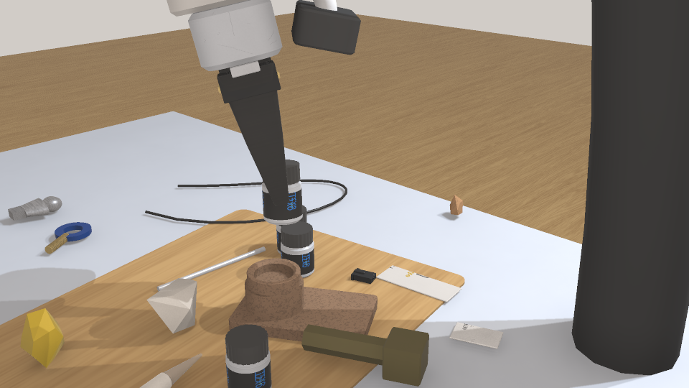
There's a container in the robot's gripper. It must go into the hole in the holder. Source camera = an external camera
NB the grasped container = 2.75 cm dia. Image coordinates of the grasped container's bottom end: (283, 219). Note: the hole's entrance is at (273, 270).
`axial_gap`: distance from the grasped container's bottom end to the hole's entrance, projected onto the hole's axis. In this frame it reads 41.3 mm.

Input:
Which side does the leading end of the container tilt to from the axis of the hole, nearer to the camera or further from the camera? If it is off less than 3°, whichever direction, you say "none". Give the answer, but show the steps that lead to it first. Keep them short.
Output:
Leading end at (283, 219)
10 mm back along its center line: (282, 206)
If it were straight, that would be at (282, 206)
The difference has a component of 0.6 px further from the camera
At about 0.57 px/mm, that's 0.6 / 0.57 = 1.1 mm
Its top leans asin(1.1 / 10) = 6° that way, so its leading end points nearer to the camera
=> Nearer
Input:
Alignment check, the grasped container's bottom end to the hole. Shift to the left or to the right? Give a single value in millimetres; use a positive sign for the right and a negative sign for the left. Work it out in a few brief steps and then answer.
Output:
Leading end at (283, 219), hole at (273, 270)
Gap along the axis ≈ 41.3 mm
Pushed straight in, it lands at (285, 271)
Its miss has a component of 11.8 px to the right
Scale that way ≈ 1.38 px/mm
Offset = 11.8 / 1.38 = 8.6 mm
=> -8.6
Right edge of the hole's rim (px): (293, 269)
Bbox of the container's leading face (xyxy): [266, 214, 299, 225]
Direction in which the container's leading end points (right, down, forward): [0.02, 0.96, 0.28]
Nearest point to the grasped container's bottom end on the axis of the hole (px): (271, 219)
